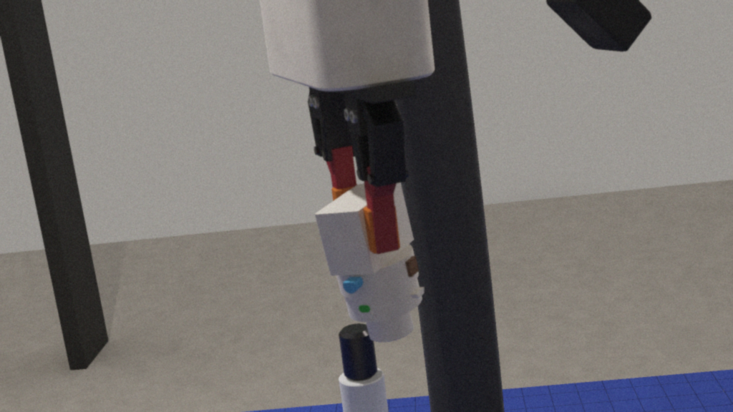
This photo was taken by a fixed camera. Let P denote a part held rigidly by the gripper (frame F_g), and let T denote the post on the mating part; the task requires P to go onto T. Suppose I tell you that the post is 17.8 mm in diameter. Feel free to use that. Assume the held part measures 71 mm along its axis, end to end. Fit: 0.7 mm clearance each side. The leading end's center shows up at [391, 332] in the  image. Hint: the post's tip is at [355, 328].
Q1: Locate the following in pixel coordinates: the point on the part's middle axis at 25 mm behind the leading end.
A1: [380, 286]
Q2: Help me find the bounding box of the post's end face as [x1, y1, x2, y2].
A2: [341, 323, 368, 333]
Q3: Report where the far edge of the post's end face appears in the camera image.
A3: [354, 323]
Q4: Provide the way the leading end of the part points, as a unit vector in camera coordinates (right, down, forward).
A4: [0.23, 0.94, 0.26]
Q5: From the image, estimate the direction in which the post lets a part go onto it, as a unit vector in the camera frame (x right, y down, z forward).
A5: [0.12, 0.96, 0.25]
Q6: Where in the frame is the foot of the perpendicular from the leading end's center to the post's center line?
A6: [354, 321]
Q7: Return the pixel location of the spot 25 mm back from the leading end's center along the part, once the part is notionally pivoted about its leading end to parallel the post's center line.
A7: [386, 284]
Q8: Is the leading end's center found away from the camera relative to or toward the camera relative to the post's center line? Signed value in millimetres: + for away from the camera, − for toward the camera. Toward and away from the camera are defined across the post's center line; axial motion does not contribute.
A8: -22
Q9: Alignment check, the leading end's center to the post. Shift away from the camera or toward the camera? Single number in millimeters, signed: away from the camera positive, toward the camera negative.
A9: 22
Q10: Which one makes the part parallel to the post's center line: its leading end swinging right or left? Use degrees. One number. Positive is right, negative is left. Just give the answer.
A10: -7
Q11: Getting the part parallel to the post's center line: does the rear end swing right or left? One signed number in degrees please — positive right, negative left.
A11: 7
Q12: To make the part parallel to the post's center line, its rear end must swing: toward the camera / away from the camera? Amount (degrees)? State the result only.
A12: away, 1°
